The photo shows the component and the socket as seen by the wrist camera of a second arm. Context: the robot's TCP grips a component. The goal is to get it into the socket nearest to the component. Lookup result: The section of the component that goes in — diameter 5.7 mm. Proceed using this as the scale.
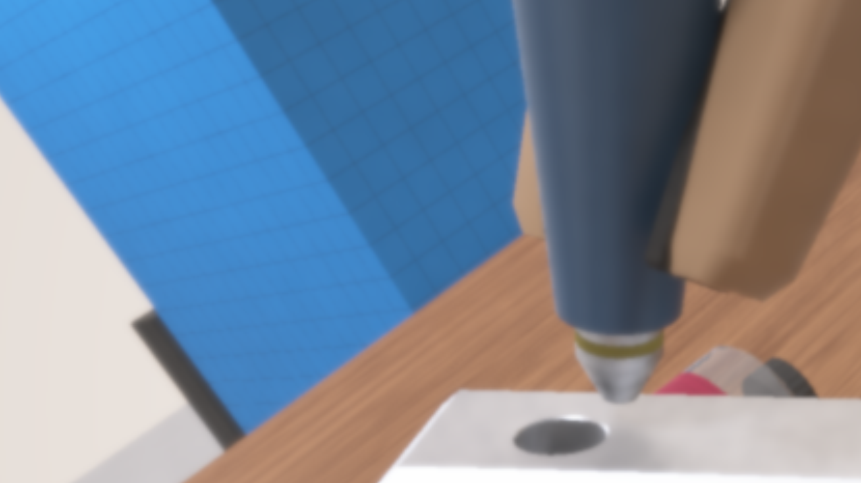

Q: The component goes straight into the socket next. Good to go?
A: No. Swing the component's back end 3° to the left and 7° further from the camera, pivoting on its tip. Move the component 4.0 mm to the left and 2.1 mm nearer to the camera. Then push it straight in.
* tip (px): x=619, y=395
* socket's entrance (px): x=560, y=435
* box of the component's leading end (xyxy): [601, 386, 638, 404]
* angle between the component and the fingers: 31°
